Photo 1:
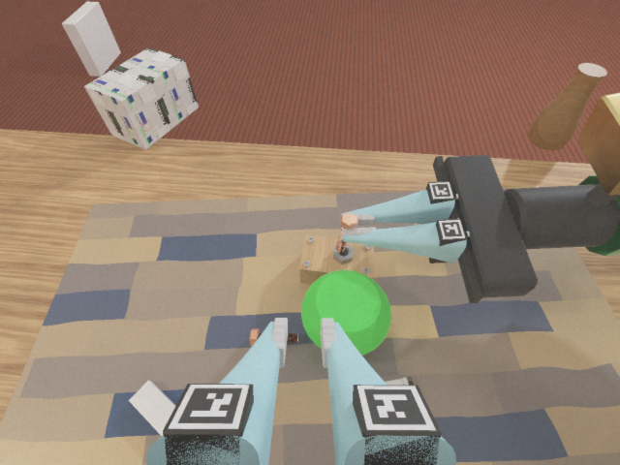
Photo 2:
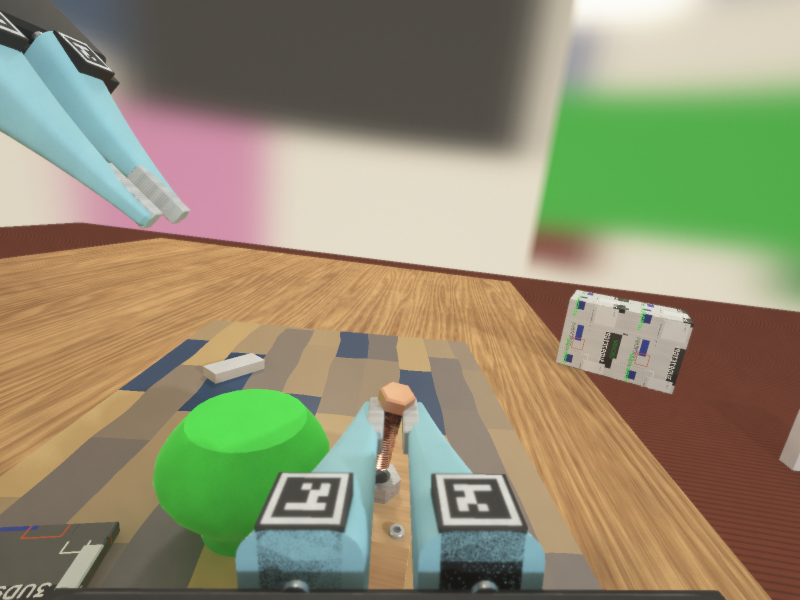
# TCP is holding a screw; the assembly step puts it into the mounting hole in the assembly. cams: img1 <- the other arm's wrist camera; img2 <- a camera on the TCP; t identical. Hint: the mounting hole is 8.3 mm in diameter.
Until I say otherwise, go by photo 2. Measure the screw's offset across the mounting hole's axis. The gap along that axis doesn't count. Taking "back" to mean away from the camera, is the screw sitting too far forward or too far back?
too far back

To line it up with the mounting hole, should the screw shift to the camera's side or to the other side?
the camera's side

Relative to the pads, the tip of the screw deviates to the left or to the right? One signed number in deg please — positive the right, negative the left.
-11

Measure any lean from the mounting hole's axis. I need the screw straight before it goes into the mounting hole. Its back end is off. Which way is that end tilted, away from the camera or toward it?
Toward the camera.

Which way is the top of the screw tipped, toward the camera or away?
toward

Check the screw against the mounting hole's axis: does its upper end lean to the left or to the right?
right
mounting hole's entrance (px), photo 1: (343, 251)
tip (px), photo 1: (339, 249)
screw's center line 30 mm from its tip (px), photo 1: (347, 225)
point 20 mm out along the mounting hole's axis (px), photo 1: (345, 238)
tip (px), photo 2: (380, 463)
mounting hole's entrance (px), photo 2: (378, 475)
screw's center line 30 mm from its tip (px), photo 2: (394, 407)
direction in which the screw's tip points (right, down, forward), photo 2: [-0.20, 0.90, 0.39]
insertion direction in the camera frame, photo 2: [-0.11, 0.96, 0.25]
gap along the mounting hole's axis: 3 mm
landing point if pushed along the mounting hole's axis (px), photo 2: (379, 469)
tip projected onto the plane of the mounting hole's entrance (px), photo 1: (339, 251)

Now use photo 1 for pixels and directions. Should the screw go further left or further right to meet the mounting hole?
right

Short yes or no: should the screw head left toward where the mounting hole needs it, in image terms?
No

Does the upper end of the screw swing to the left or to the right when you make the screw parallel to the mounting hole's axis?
left
